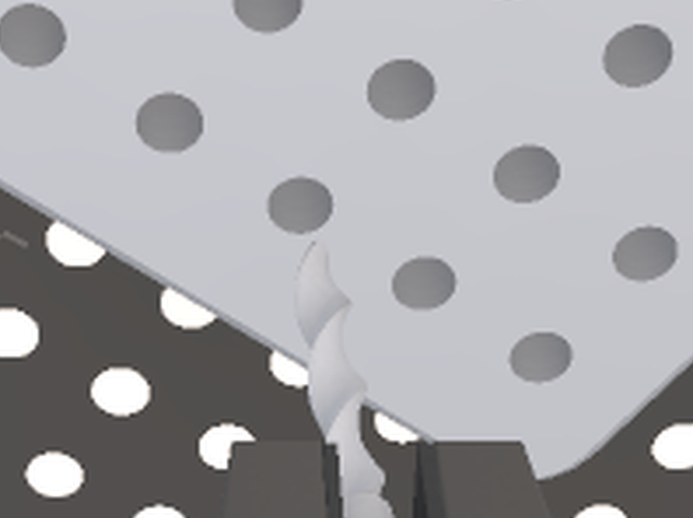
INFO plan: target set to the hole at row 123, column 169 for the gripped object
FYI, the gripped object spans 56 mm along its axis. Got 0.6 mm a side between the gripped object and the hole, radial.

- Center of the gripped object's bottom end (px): (315, 263)
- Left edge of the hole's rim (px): (135, 124)
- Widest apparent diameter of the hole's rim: 68 px
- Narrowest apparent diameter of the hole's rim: 59 px
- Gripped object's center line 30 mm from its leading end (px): (358, 505)
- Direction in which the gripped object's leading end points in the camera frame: [-0.06, -0.65, 0.76]
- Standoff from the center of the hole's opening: 13.9 mm
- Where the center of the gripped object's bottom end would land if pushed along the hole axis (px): (310, 166)
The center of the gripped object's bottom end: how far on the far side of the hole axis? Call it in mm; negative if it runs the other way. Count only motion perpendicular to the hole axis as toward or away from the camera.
4.2
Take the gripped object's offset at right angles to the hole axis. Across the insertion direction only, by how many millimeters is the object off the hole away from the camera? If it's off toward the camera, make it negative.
+4.2 mm
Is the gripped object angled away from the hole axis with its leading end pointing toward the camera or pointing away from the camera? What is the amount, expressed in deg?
Away, 2°
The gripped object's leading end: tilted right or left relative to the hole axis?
Left
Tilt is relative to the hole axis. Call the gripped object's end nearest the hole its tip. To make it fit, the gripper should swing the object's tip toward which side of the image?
Right
